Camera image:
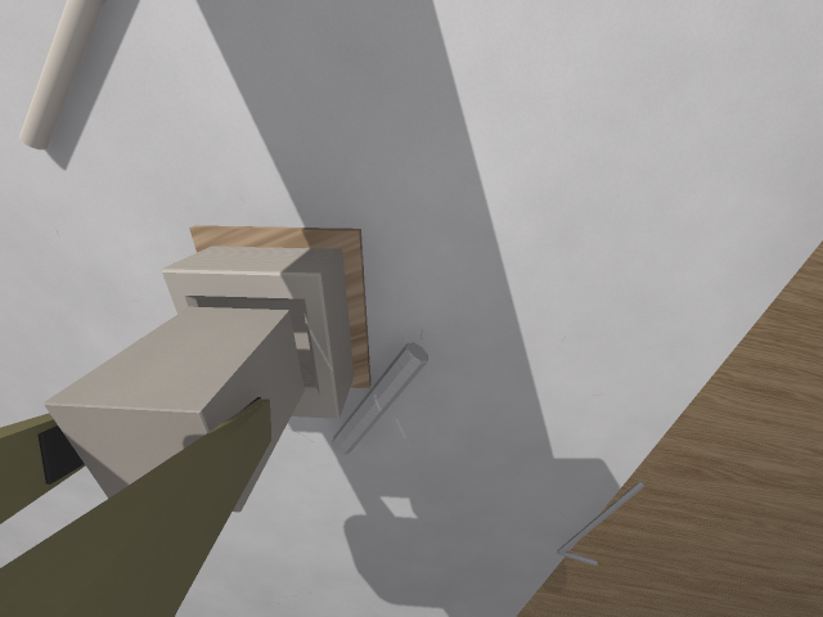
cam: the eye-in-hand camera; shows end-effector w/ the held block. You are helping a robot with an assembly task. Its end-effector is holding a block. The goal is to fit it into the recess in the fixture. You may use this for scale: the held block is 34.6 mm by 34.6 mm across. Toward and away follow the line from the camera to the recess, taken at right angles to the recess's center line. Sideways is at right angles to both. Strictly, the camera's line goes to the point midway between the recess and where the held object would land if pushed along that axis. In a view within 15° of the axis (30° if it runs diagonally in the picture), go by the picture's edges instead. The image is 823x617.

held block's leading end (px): (250, 350)
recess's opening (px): (257, 348)
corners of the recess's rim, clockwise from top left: (191, 300), (300, 304), (314, 391), (220, 386)
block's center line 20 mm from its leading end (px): (217, 388)
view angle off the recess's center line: 44°
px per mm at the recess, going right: 2.8
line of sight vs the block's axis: 45°
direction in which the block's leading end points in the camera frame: [0.06, -0.45, 0.89]
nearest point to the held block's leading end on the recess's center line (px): (251, 355)
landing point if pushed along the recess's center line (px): (256, 344)
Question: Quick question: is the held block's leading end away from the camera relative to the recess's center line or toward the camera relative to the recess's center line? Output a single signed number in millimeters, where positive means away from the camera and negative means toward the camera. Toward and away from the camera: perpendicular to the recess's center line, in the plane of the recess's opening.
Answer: -2
